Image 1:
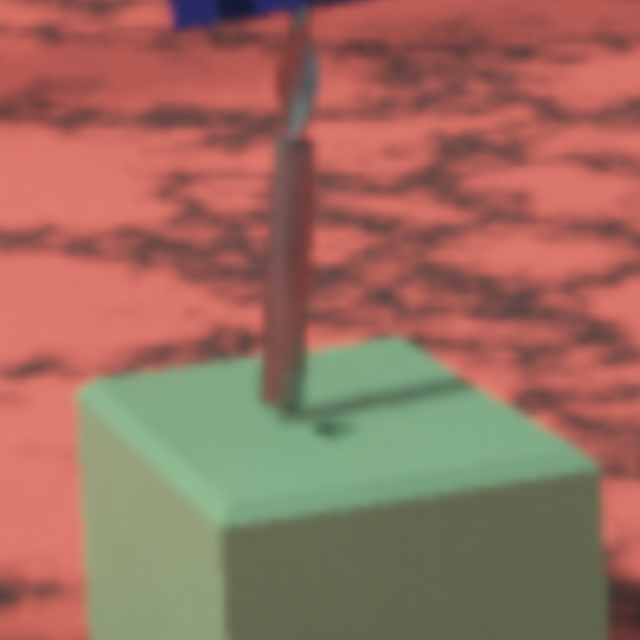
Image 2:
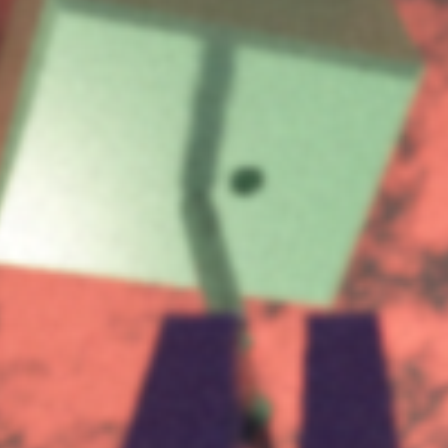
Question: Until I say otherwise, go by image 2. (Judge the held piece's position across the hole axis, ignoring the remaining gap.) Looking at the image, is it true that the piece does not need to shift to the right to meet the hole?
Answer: No
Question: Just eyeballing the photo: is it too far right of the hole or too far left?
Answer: It's too far left.
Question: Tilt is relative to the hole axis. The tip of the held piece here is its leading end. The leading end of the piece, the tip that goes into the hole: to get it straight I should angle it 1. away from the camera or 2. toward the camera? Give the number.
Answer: 2
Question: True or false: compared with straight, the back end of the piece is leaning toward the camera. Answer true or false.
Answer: true
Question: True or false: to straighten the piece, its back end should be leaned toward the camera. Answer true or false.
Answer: false
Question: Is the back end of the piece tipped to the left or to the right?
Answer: right
